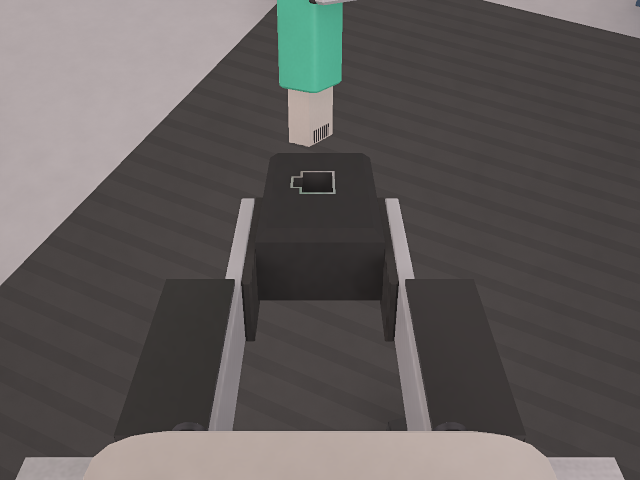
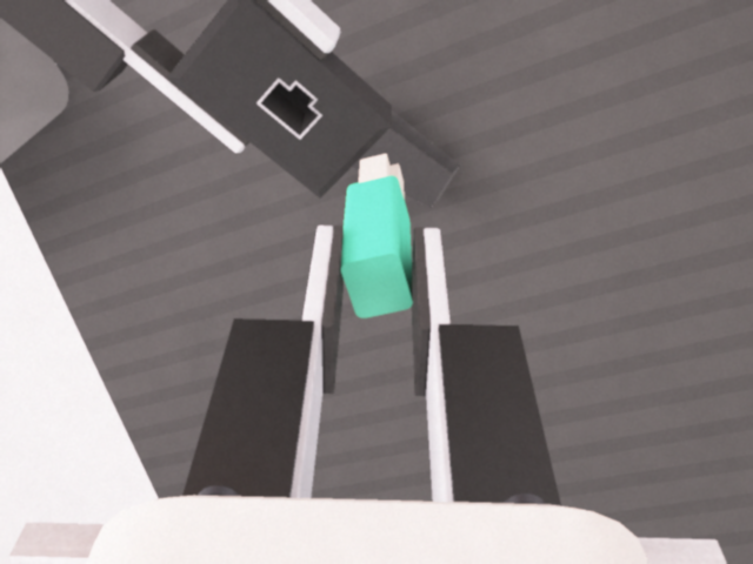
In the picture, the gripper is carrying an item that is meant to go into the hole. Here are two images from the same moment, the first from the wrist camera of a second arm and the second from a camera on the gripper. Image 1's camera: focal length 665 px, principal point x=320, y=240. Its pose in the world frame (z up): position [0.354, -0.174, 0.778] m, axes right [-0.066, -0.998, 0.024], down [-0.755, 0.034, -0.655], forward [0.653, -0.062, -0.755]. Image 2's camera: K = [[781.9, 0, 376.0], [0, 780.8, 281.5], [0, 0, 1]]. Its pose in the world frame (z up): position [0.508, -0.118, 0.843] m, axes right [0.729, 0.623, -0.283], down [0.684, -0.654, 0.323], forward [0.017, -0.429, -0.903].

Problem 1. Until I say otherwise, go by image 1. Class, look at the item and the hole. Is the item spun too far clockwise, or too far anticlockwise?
clockwise
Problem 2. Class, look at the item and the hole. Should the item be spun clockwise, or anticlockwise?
anticlockwise
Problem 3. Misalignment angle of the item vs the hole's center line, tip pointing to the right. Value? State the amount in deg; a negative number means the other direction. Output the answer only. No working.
0
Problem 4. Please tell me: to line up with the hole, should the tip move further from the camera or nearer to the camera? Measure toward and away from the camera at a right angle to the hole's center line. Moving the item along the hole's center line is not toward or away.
Nearer
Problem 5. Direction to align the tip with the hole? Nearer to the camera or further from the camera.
Nearer
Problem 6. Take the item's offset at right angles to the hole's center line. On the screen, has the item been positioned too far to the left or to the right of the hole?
It has been positioned too far to the left.
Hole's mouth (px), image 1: x=317, y=182
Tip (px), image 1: x=311, y=138
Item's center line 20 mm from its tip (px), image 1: x=310, y=65
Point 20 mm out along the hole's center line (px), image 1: x=317, y=100
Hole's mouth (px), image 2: x=289, y=109
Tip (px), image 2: x=379, y=177
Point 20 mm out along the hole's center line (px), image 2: x=279, y=142
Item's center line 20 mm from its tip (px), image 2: x=378, y=215
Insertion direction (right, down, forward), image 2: [0.01, -0.54, 0.84]
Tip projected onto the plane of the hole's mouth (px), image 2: x=379, y=175
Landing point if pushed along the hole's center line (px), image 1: x=311, y=141
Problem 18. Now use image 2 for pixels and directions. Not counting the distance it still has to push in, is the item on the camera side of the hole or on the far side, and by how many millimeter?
On the far side, 13.5 mm.
